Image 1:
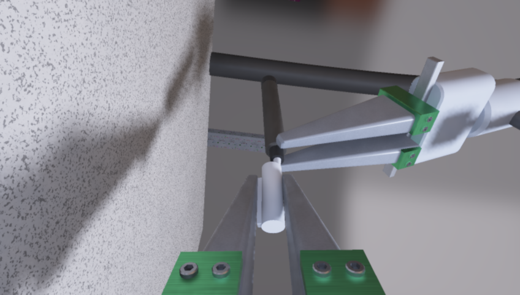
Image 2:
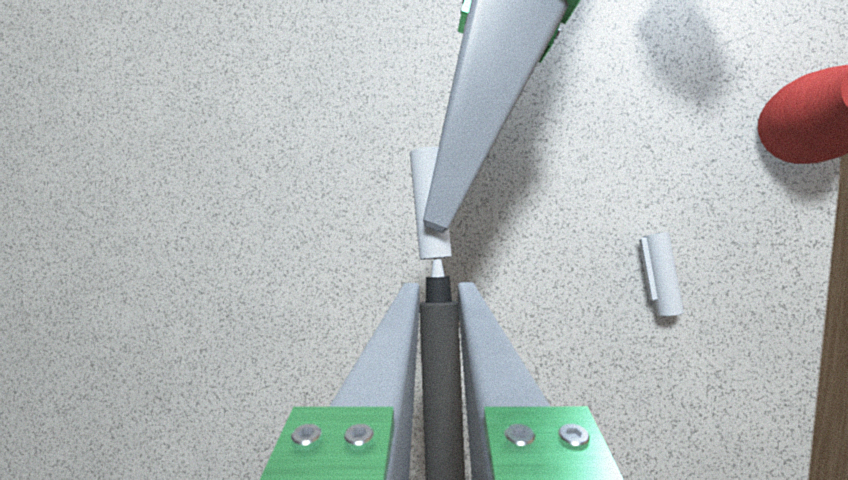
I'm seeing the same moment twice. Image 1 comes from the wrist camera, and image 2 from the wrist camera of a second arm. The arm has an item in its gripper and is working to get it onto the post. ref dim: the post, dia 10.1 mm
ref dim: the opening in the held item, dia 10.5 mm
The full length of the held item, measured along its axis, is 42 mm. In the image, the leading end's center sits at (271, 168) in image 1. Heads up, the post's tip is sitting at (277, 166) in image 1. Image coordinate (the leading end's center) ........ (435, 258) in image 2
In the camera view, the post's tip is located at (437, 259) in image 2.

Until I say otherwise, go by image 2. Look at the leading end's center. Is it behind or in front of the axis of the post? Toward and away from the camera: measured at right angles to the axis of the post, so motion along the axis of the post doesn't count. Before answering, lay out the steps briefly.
Image 2: leading end at (435, 258), post at (437, 259)
Image 1: leading end at (271, 168), post at (277, 166)
Let g be the gap along the axis, d the offset away from image 2's camera, and s the offset to the right in image 2
s ≈ -0.6 mm
In image 2 it looks 0.5 mm out along the axis: 1.0 g = 0.5
In image 1 it looks -4.1 mm across the axis (right is positive): -0.99 d + 0.14 s = -4.1
Solving: g = 0.5 mm, d = 4.1 mm
Final answer: Behind

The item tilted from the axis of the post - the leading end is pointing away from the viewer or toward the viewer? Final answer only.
Toward

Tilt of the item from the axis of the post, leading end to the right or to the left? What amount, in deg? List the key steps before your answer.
Leading end at (435, 258)
30 mm back along its center line: (428, 181)
If it were straight, that would be at (432, 181)
The difference has a component of 4.5 px to the left
At about 2.57 px/mm, that's 4.5 / 2.57 = 1.8 mm
Its rear end leans asin(1.8 / 30) = 3° that way, so its leading end points to the right
Final answer: Right, 3 degrees
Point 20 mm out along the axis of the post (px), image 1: (280, 190)
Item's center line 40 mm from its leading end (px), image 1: (273, 223)
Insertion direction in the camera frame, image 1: [-0.03, -0.63, 0.77]
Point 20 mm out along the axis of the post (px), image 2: (435, 206)
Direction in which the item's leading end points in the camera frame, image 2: [0.09, 0.99, -0.08]
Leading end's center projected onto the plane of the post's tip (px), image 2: (435, 259)
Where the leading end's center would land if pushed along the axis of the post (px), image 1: (271, 167)
